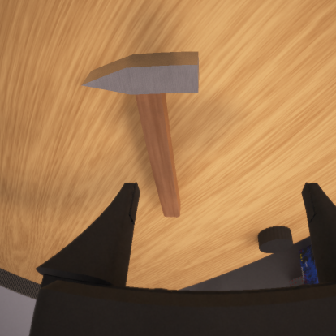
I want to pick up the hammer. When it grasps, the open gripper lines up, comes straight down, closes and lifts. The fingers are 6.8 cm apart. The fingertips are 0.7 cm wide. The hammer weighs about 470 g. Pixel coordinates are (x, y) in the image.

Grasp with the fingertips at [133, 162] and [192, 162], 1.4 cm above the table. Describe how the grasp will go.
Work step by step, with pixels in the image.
Way in: clear.
The fingers overlap it by 0.6 cm from their tips.
Width at the pads: 2.2 cm
Once gripped, the pads press on it head-on.
Weight: about 470 g
Center of mass: [152, 86], 9.7 cm horizontally from the middle of where it's gripped
That's more twist than the pads can resist.
Answer: It swings in the fingers, since they grip too far from its center of mass.
